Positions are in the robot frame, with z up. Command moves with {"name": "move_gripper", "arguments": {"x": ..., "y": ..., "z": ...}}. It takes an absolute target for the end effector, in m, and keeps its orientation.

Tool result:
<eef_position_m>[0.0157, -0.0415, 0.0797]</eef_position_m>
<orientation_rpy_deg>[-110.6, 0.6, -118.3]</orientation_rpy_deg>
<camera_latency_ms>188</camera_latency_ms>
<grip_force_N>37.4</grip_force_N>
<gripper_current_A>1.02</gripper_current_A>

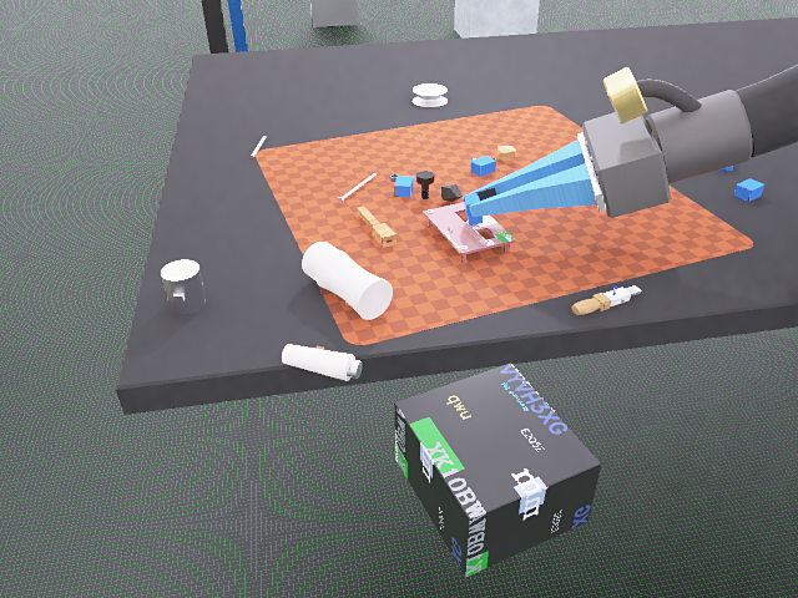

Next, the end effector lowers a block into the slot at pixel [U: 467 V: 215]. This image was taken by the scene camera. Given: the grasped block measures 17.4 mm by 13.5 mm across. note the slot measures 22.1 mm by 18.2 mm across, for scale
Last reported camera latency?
188 ms
